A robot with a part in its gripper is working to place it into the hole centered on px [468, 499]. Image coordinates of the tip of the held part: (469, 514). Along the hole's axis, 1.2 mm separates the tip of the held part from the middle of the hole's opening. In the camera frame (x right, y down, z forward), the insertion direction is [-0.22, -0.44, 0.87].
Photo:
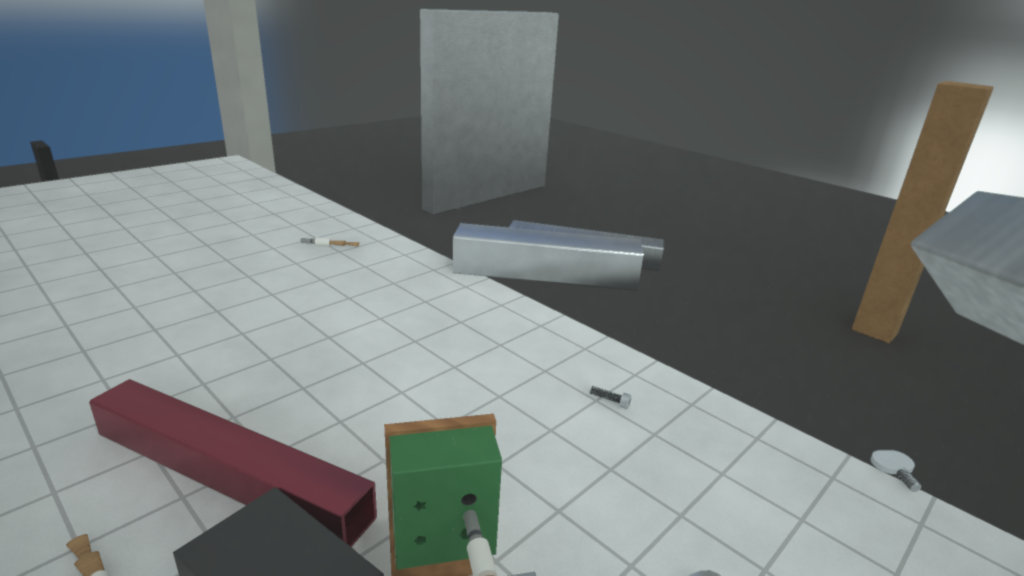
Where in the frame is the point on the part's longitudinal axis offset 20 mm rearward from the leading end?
(483, 569)
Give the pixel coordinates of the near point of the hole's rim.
(467, 494)
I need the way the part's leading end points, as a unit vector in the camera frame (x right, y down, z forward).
[-0.25, -0.42, 0.87]
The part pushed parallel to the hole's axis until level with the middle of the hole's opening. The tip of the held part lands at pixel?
(469, 511)
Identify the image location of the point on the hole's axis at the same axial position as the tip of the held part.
(469, 502)
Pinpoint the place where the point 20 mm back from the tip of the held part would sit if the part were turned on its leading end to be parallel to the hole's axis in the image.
(481, 570)
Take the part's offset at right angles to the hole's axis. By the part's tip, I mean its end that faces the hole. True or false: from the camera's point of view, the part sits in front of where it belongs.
False
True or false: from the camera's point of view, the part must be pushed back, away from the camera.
False
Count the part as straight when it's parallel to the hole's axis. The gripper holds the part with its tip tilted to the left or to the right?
The tip is tilted to the left.
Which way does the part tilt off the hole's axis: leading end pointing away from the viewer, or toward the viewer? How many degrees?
Away, 1.1°
